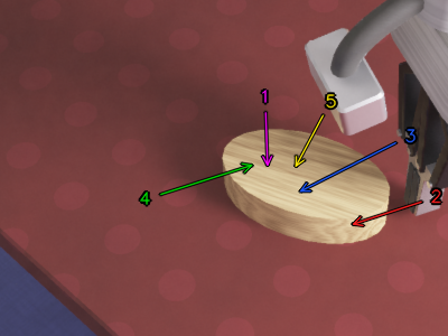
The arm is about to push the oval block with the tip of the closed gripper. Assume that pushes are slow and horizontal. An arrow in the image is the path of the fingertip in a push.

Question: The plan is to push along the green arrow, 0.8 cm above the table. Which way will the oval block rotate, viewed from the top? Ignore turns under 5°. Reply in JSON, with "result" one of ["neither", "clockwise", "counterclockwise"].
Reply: {"result": "clockwise"}
